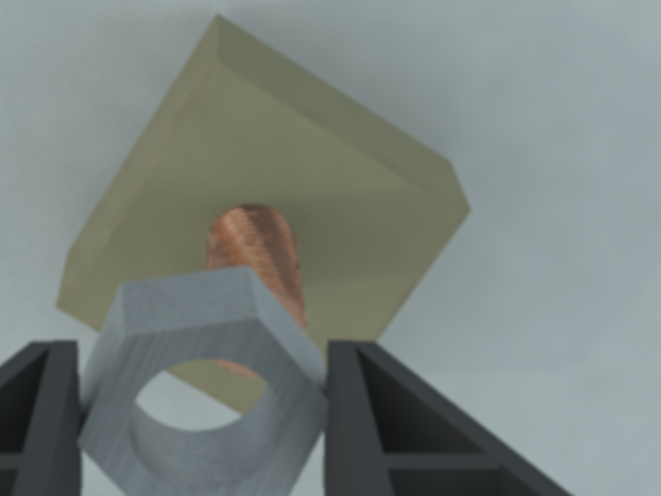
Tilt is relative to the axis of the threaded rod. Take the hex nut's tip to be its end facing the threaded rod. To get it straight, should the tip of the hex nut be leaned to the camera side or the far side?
Lean it 6° to the far side.
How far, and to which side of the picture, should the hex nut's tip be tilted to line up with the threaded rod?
4° to the right
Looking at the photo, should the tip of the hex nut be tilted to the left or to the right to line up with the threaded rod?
To the right.
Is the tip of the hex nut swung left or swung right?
It's swung left.
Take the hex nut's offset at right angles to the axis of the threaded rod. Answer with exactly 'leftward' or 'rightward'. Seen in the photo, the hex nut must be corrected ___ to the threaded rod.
rightward
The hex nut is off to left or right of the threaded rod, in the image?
Left
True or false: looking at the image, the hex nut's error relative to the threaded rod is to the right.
False
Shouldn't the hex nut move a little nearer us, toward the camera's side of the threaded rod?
No
